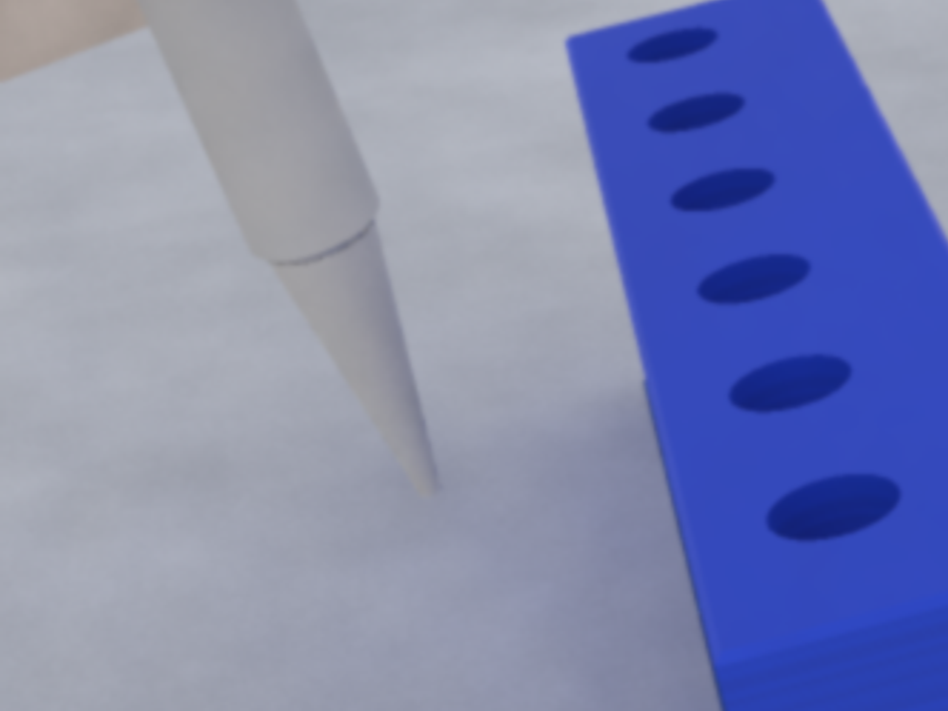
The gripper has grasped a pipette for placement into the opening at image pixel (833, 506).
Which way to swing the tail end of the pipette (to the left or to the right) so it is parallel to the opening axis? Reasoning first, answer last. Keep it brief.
Tip at (430, 490)
30 mm back along its center line: (298, 187)
If it were straight, that would be at (329, 161)
The difference has a component of 34.3 px to the left
At about 12.74 px/mm, that's 34.3 / 12.74 = 2.7 mm
Its tail end leans asin(2.7 / 30) = 5° that way, so its tip points to the right
Answer: right

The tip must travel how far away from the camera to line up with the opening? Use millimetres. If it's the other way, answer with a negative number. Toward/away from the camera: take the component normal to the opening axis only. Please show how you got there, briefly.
Tip at (430, 490), opening at (833, 506)
Gap along the axis ≈ 0.3 mm
Pushed straight in, it lands at (431, 493)
Its miss has a component of 119.1 px further from the camera
Scale that way ≈ 5.17 px/mm
Offset = 119.1 / 5.17 = 23.0 mm
Answer: -23.0

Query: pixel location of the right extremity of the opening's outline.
(899, 488)

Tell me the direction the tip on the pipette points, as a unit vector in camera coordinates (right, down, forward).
[0.27, 0.80, 0.53]
